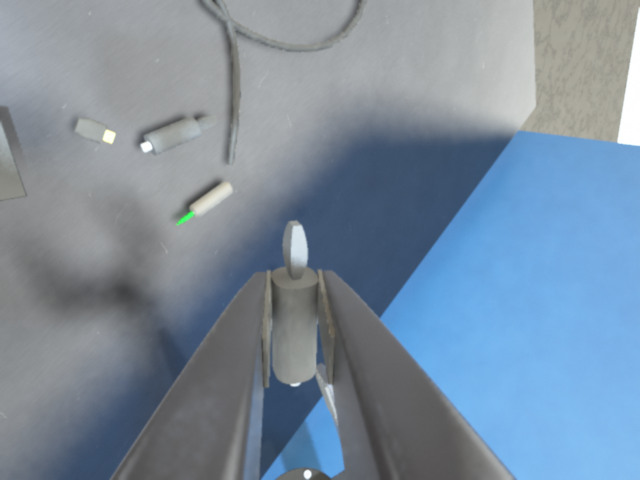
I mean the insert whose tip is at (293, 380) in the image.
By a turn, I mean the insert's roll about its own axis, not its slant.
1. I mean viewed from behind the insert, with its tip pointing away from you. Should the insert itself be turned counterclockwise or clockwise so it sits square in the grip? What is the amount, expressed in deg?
clockwise, 17 deg

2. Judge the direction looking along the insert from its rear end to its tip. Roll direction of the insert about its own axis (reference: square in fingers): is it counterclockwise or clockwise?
counterclockwise

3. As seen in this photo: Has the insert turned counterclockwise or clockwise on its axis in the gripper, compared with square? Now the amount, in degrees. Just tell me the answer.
counterclockwise, 17 deg
